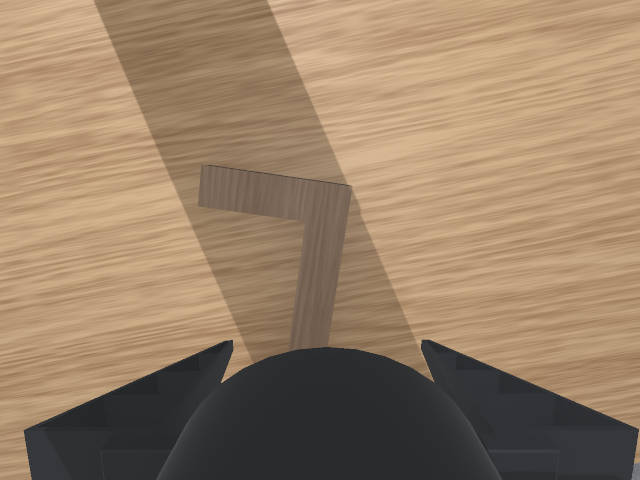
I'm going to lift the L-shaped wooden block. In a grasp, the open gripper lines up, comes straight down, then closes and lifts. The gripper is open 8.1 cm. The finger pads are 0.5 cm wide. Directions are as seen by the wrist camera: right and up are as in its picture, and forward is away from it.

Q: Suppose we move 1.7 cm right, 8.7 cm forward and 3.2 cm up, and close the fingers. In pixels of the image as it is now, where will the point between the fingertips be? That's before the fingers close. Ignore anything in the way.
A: [351, 260]

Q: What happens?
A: It's held firmly, and lifts cleanly.
